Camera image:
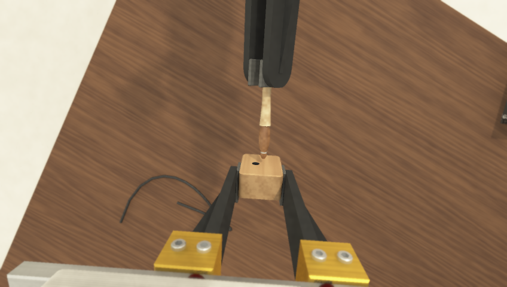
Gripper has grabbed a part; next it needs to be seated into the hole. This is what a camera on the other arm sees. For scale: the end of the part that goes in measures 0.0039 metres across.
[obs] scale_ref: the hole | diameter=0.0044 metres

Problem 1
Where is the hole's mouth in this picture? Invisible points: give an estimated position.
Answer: [255, 163]
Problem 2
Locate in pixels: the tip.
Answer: [263, 158]
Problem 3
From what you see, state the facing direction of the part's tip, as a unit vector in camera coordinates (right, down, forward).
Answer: [-0.04, 0.97, 0.24]
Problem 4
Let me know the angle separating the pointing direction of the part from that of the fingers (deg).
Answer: 4°
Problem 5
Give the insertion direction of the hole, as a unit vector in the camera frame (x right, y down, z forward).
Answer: [-0.06, 0.95, 0.31]
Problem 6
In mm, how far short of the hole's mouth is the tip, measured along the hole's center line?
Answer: 4 mm
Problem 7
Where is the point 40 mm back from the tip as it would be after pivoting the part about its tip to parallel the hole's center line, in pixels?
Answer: [268, 94]
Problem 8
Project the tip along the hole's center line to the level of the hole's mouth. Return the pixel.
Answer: [262, 163]
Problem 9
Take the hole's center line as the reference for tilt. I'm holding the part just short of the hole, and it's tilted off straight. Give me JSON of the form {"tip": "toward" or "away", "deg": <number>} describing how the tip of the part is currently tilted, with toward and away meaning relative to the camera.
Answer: {"tip": "toward", "deg": 4}
